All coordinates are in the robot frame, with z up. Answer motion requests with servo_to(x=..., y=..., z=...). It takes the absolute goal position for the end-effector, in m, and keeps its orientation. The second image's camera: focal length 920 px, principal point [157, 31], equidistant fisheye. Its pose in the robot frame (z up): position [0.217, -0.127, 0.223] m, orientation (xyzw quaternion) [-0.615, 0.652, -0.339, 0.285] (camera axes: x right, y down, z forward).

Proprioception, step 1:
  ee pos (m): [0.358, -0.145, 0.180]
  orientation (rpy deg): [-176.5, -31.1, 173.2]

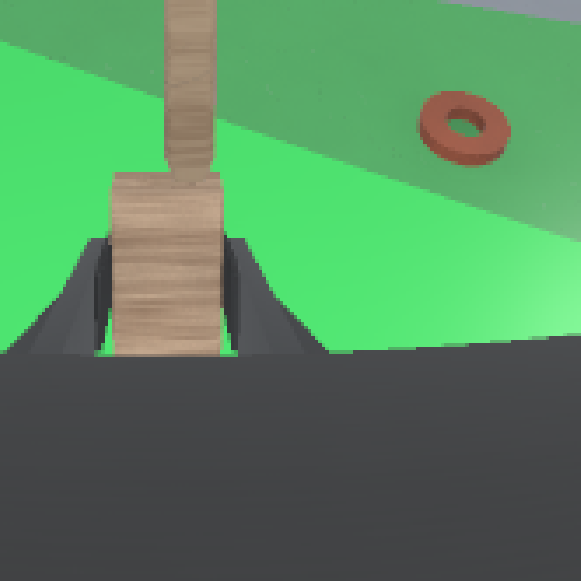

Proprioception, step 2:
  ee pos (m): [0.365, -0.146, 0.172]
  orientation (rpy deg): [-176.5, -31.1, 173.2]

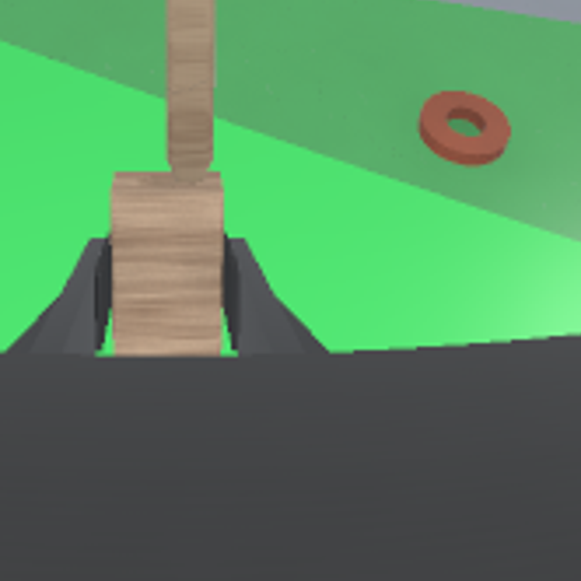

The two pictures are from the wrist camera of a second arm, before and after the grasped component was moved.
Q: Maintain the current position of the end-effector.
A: servo_to(x=0.365, y=-0.146, z=0.172)
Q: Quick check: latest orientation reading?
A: [-176.5, -31.1, 173.2]
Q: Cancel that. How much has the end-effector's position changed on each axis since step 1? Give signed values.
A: [0.007, -0.001, -0.008]
